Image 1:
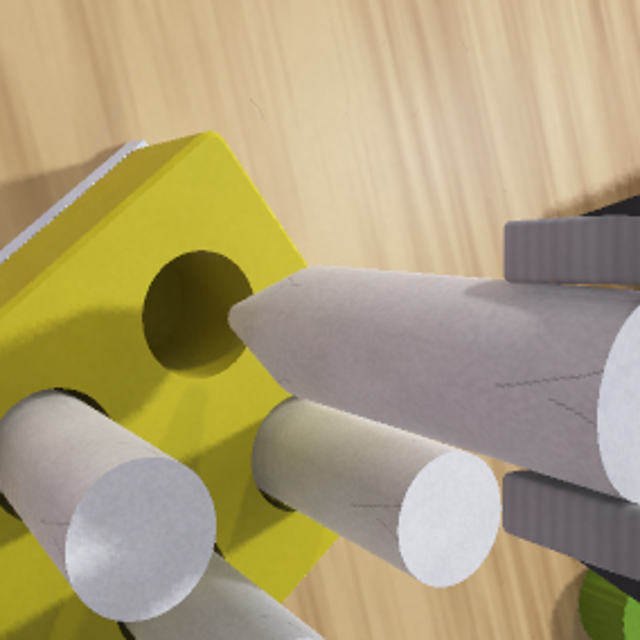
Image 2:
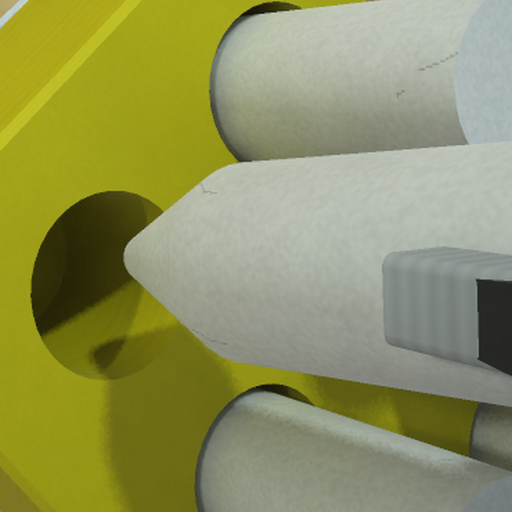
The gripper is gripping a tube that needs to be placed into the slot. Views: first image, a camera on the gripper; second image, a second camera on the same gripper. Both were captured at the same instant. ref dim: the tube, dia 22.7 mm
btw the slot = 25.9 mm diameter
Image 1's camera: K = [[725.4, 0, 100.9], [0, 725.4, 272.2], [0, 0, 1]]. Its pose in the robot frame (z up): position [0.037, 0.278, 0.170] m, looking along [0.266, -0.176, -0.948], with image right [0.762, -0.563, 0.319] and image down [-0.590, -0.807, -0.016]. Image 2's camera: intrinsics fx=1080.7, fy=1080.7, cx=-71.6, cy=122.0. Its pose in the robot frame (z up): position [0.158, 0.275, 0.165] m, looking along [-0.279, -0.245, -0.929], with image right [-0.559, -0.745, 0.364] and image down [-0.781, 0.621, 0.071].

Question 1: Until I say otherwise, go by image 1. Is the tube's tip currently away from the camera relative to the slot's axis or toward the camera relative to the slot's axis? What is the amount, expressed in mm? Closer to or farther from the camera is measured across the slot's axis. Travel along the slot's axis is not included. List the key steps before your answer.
Image 1: tip at (239, 317), slot at (200, 314)
Image 2: tip at (141, 257), slot at (112, 285)
Let g be the gap along the axis, d the offset away from image 1's camera, and s the offset downward in image 1
s ≈ -1.1 mm
In image 1 it looks 7.4 mm out along the axis: 0.5 g + 0.86 d + 0.01 s = 7.4
In image 2 it looks 2.8 mm out along the axis: 0.59 g - 0.09 d + 0.81 s = 2.8
Solving: g = 7.0 mm, d = 4.6 mm
Answer: Away, 4.6 mm

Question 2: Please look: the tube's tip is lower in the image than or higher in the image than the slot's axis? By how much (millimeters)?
Higher, 1.1 mm

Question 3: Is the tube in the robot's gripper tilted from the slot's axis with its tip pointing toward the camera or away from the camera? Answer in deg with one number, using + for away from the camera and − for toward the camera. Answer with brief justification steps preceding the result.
Tip at (239, 317)
50 mm back along its center line: (477, 363)
If it were straight, that would be at (451, 359)
The difference has a component of 27.6 px away from the camera
At about 5.6 px/mm, that's 27.6 / 5.6 = 4.9 mm
Its rear end leans asin(4.9 / 50) = 6° that way, so its tip points toward the camera
Answer: -6
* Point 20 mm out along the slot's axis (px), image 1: (257, 327)
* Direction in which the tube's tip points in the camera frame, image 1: [-0.46, -0.07, 0.89]
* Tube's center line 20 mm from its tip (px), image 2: (249, 262)
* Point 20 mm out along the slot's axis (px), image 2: (209, 310)
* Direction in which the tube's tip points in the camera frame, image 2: [-0.43, 0.09, 0.90]
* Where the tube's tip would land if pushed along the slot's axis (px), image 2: (110, 251)
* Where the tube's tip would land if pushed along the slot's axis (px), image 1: (221, 313)
